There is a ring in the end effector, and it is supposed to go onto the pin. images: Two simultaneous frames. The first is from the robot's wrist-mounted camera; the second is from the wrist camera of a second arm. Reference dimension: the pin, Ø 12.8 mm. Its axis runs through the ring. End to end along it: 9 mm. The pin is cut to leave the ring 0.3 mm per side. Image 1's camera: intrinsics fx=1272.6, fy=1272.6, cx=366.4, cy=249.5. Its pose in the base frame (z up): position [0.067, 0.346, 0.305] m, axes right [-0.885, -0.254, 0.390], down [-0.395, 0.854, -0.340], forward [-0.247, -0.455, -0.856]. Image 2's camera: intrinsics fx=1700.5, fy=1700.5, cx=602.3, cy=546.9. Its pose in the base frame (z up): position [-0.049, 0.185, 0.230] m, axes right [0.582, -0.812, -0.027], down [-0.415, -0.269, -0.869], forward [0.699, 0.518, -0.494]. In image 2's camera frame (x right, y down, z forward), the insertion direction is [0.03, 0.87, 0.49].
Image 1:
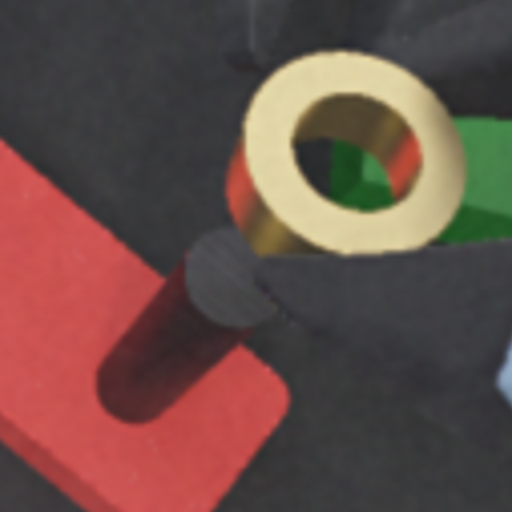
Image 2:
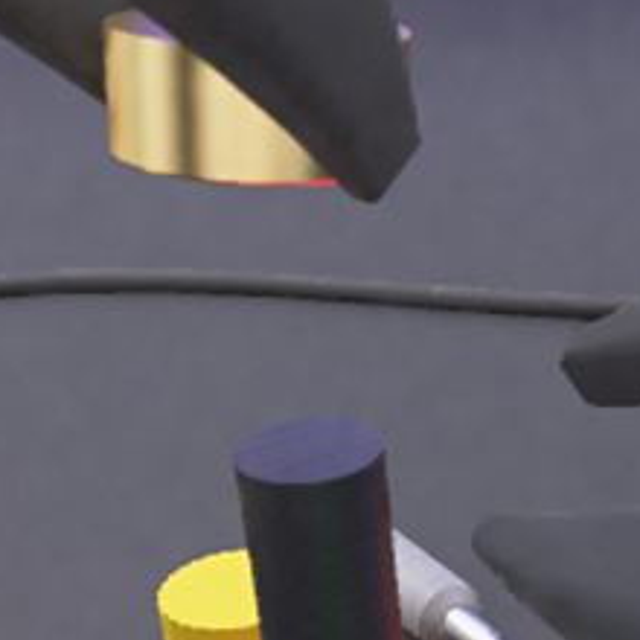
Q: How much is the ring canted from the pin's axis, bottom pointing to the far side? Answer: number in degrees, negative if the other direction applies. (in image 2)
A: -4

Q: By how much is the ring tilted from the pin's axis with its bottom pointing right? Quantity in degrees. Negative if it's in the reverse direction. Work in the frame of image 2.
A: -6

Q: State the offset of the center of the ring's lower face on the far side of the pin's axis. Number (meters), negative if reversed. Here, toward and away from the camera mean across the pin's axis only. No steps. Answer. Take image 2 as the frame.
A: -0.0021

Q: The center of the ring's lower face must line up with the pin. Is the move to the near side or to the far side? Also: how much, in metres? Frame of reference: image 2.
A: far side, 0.0021 m

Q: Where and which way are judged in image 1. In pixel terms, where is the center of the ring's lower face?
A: [333, 194]

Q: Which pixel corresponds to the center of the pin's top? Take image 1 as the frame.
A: [236, 277]

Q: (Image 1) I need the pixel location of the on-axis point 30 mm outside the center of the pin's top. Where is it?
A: [326, 181]

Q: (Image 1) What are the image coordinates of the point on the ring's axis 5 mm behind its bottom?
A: [345, 172]

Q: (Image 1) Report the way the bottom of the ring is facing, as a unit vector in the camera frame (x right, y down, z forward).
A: [-0.28, 0.40, 0.87]

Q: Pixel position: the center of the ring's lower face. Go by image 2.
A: [262, 153]

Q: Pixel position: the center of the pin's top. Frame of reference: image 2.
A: [308, 449]

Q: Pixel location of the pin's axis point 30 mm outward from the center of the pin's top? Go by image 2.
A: [264, 98]

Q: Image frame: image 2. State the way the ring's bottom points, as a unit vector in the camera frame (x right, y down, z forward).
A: [-0.06, 0.91, 0.41]

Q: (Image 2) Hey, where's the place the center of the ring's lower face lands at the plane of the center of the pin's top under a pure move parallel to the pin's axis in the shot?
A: [301, 460]

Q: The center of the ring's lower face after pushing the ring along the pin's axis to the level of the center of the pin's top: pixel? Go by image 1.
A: [253, 275]
